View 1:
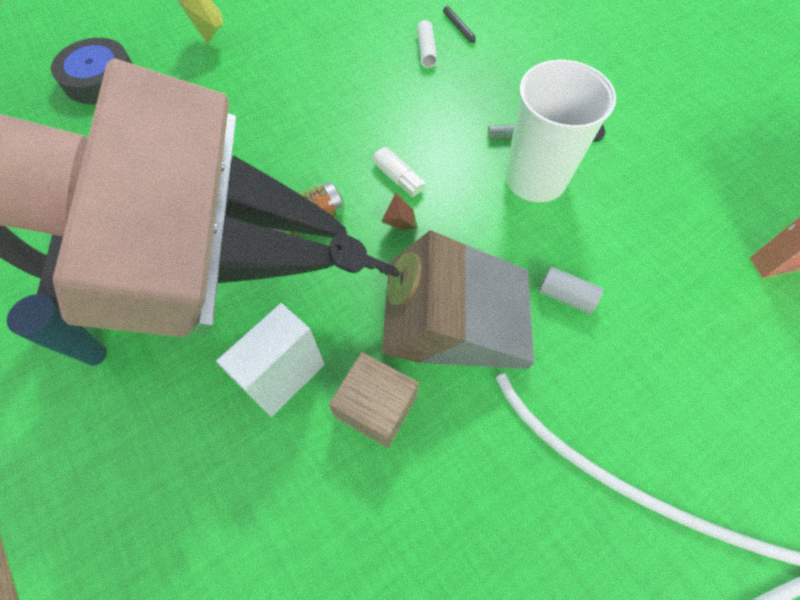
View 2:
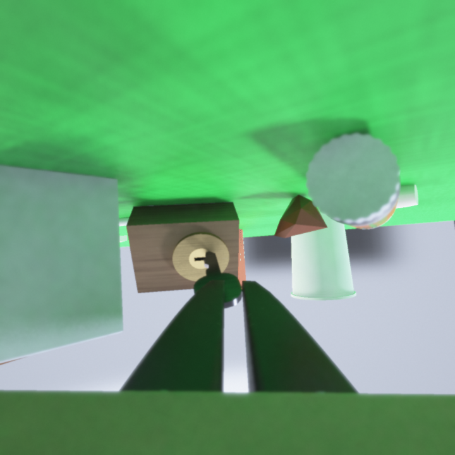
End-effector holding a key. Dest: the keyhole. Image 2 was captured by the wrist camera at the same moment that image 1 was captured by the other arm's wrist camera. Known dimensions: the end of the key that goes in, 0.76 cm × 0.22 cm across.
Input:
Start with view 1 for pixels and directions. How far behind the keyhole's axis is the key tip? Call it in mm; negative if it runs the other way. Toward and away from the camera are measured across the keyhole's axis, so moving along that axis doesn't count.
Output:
5.2

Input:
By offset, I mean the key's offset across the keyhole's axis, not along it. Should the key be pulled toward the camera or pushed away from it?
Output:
pulled

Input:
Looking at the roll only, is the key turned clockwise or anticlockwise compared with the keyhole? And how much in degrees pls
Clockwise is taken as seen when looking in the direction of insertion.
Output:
Anticlockwise, 5 degrees

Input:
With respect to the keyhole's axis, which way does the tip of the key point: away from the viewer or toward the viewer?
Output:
Toward

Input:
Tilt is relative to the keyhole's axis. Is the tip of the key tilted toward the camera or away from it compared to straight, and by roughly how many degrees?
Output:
Toward the camera, 3°

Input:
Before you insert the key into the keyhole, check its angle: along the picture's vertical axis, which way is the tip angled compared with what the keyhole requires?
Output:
Down

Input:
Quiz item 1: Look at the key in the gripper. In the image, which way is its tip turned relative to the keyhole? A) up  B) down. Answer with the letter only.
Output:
B
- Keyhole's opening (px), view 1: [401, 278]
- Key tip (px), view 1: [398, 274]
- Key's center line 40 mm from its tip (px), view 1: [336, 248]
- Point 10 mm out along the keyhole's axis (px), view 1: [386, 273]
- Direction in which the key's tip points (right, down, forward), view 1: [0.85, 0.34, 0.41]
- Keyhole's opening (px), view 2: [201, 258]
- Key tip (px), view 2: [208, 253]
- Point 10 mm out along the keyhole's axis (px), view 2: [202, 269]
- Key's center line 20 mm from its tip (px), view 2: [213, 274]
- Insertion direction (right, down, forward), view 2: [-0.12, -0.46, 0.88]
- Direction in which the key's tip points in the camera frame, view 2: [-0.19, -0.45, 0.87]
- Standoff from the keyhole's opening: 0.2 mm
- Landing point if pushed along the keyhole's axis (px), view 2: [208, 253]
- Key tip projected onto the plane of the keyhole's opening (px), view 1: [398, 274]

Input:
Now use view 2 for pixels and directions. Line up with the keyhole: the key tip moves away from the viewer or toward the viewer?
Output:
Away

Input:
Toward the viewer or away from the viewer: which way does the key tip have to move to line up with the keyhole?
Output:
Away

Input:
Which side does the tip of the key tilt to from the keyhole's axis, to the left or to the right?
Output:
Left

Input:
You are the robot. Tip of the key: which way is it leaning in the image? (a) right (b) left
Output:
b
